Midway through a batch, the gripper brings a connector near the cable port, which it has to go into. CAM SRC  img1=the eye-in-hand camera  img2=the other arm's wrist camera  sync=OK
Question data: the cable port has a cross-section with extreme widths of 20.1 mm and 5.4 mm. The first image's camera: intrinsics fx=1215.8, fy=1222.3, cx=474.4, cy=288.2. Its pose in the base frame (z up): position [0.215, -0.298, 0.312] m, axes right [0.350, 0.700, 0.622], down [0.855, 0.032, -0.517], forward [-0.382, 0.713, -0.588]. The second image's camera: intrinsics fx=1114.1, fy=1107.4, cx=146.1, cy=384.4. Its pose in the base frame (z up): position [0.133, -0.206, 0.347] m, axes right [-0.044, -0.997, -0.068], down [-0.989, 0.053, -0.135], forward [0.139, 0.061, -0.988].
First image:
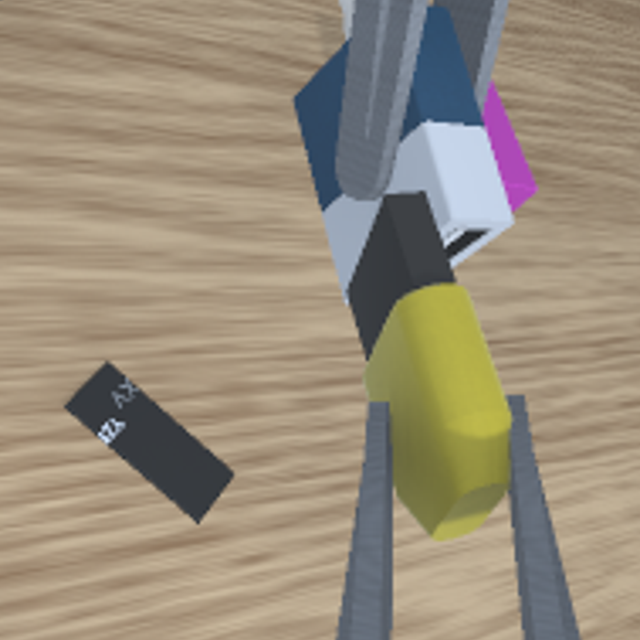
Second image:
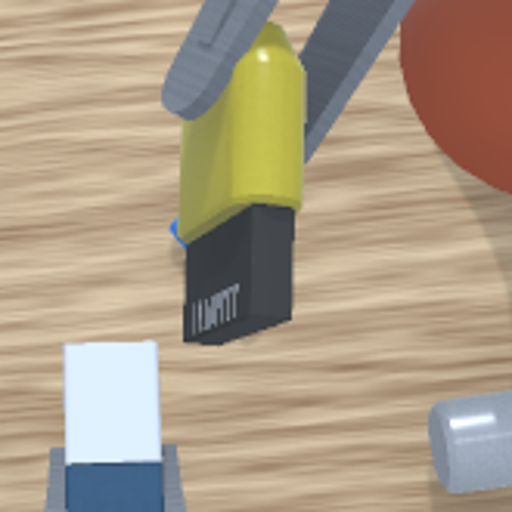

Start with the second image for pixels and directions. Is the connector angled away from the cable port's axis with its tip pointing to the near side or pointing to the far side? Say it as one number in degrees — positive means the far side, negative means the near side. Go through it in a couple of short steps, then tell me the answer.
Tip at (233, 333)
20 mm back along its center line: (238, 156)
If it were straight, that would be at (223, 166)
The difference has a component of 11.6 px to the near side
At about 4.07 px/mm, that's 11.6 / 4.07 = 2.9 mm
Its tail end leans asin(2.9 / 20) = 8° that way, so its tip points to the far side
Answer: 8
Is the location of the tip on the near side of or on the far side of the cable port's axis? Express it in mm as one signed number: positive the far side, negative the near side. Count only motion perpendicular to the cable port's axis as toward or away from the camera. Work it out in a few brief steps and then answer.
The second image: tip at (233, 333), cable port at (111, 374)
The first image: tip at (383, 242), cable port at (426, 264)
Let g be the gap along the axis, d the offset away from the second image's camera, and s the offset to the right in the second image
s ≈ 13.9 mm
In the second image it looks 4.2 mm out along the axis: 0.96 g - 0.27 d + 0.02 s = 4.2
In the first image it looks -4.0 mm across the axis (right is positive): -0.7 d - 0.72 s = -4.0
Solving: g = 1.7 mm, d = -8.6 mm
Answer: -8.6
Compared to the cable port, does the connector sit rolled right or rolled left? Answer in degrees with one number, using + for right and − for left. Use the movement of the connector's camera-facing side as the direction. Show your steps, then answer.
Across its tip, its midline runs from (213, 331) to (253, 334)
Matched to the cable port, that would run from (212, 332) to (255, 333)
So it's rolled about 17° right
Answer: 17
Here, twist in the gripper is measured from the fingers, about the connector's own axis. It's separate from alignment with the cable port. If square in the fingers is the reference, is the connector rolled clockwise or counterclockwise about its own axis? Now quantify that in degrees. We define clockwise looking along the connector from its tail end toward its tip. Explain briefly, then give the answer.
Across its tip, its midline runs from (213, 331) to (253, 334)
Square in the fingers, that would run from (217, 330) to (249, 335)
So it's rolled about 18° clockwise
Answer: Clockwise, 18°
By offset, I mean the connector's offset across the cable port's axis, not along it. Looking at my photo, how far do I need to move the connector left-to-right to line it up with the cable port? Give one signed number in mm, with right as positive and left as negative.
-13.9 mm
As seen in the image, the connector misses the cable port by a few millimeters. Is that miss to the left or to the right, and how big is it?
To the right, 13.9 mm
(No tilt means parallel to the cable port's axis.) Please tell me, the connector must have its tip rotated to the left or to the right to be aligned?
To the right.
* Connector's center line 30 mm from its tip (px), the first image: (461, 488)
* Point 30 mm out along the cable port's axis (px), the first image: (491, 496)
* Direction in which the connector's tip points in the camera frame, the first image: [-0.30, -0.84, 0.45]
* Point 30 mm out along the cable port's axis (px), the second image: (104, 141)
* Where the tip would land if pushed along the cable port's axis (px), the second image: (234, 347)
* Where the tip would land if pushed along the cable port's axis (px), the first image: (379, 229)
